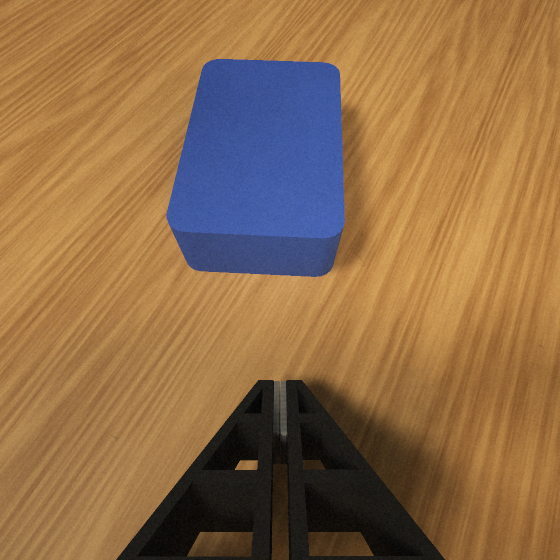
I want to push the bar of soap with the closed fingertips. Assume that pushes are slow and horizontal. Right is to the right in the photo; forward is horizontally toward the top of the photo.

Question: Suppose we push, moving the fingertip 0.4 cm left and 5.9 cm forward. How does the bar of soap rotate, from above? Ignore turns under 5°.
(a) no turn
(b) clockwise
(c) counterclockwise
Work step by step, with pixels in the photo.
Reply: The push goes from [280, 394] to [269, 224].
In the photo, it goes mostly up.
The center of mass is at [265, 161]. Projected to the push's height, it's at [265, 166].
The push's line passes through the center of mass.
Pushing up, through the center of mass, slides it with almost no turn.
Answer: a
